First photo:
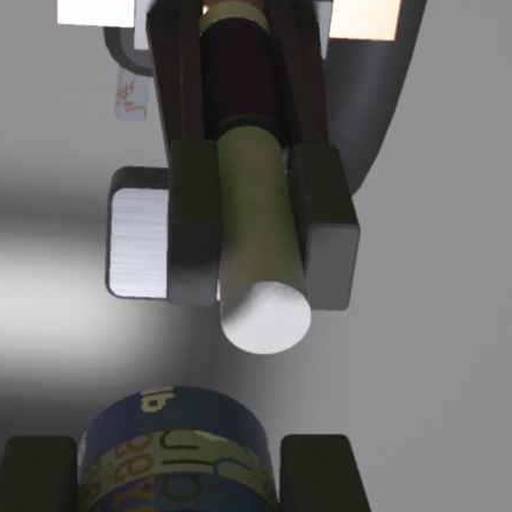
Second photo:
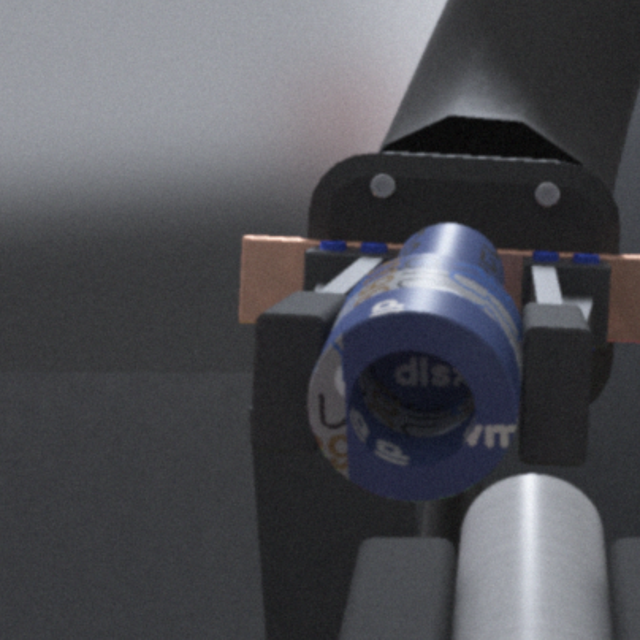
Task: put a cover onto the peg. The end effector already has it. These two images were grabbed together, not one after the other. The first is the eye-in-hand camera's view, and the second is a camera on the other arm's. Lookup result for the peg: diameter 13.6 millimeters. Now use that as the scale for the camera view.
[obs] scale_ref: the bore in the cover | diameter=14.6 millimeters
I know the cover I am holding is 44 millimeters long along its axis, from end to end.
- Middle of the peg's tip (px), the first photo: [266, 318]
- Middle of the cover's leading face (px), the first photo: [174, 456]
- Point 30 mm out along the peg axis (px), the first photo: [283, 462]
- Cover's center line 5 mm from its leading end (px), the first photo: [176, 486]
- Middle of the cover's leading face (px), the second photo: [412, 409]
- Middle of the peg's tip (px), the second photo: [532, 539]
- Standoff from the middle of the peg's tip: 29.2 mm
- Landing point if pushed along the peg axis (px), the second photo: [387, 536]
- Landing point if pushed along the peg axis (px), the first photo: [174, 316]

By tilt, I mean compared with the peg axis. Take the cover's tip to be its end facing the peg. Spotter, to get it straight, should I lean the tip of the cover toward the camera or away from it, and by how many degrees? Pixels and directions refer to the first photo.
Away from the camera, 1.8°

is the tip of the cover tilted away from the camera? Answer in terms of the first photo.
no

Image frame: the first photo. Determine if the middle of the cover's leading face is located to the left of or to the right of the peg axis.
Left

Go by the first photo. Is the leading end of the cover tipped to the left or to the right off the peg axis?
Left

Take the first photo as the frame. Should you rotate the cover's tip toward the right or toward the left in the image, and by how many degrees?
Toward the right, 2.3°

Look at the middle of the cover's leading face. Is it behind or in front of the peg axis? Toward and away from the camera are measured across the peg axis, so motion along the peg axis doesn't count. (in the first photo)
In front

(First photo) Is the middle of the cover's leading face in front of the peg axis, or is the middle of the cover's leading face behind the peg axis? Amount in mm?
1.3 mm in front

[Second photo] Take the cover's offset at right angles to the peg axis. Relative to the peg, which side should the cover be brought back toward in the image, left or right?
Right

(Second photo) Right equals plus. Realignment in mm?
13.7 mm
